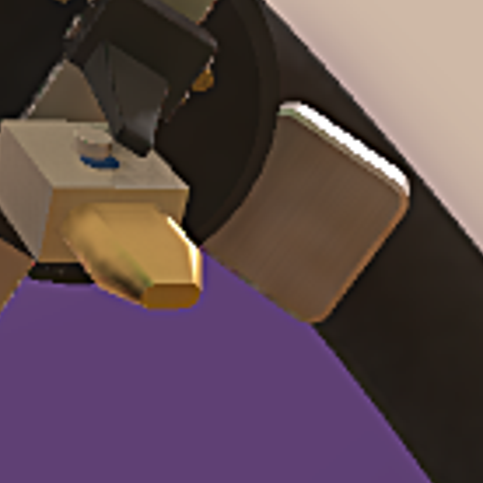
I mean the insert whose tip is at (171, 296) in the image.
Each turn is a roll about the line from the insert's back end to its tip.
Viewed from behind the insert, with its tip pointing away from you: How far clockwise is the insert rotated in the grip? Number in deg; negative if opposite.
24.2
